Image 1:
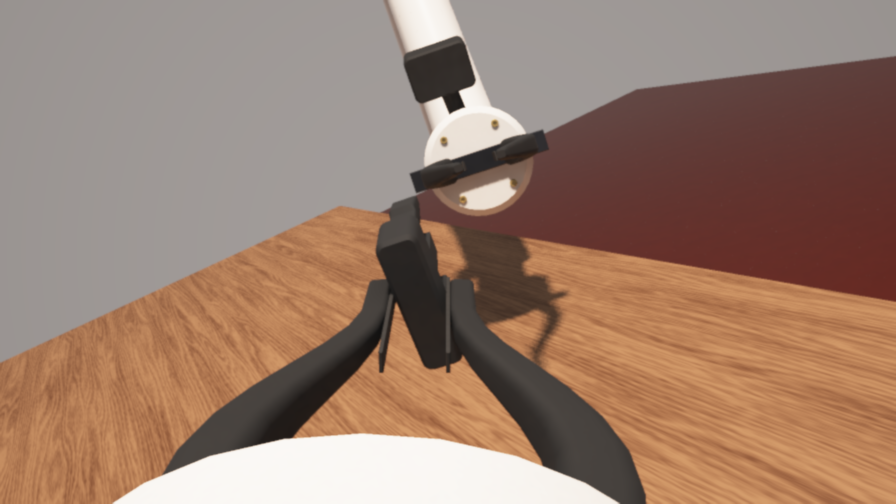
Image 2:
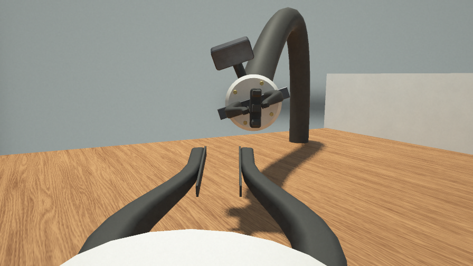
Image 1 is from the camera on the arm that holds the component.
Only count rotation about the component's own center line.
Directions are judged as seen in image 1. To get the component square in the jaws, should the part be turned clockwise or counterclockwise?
Clockwise
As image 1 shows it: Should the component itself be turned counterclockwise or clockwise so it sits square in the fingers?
Clockwise
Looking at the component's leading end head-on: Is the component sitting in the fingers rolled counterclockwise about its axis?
No
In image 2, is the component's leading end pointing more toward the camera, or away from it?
Toward
